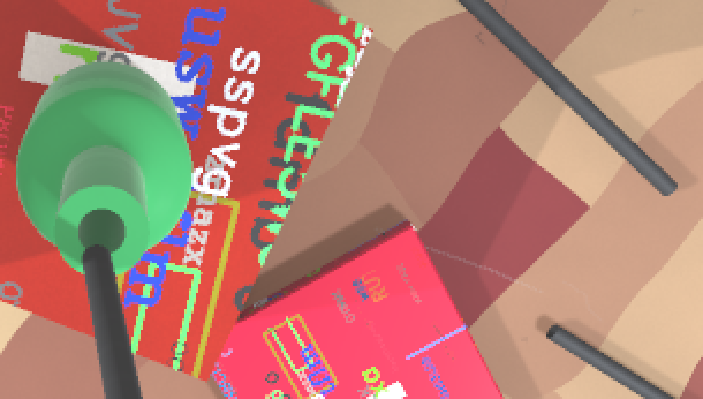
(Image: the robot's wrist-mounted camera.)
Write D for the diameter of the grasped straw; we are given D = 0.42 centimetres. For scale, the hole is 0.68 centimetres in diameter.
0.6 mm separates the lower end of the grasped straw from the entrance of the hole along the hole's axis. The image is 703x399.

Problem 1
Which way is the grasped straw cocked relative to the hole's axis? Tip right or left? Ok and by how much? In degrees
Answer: left, 5°
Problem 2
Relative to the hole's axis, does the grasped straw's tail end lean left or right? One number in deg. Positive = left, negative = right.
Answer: -5
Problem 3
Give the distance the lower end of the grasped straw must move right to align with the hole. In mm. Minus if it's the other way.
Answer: 0.8
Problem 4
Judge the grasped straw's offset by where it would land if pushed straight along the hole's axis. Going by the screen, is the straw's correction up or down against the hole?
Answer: The correction is up on the screen.
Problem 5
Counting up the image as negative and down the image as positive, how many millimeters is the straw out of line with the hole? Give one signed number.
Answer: +3.7 mm
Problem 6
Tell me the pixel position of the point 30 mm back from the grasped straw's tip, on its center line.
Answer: (117, 363)
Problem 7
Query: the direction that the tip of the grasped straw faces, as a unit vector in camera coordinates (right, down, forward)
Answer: [-0.12, -0.46, 0.88]
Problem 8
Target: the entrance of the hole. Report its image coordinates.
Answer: (101, 231)
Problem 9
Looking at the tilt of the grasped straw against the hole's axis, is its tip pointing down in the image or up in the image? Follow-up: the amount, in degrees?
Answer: up, 9°
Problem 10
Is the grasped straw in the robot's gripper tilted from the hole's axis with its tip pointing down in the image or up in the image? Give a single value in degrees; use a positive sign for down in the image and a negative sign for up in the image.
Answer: -9
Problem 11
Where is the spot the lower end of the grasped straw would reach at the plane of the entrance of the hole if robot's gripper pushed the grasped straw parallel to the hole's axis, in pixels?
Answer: (96, 257)
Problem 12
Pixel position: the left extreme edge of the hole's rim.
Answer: (78, 232)
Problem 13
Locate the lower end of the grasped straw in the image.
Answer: (96, 258)
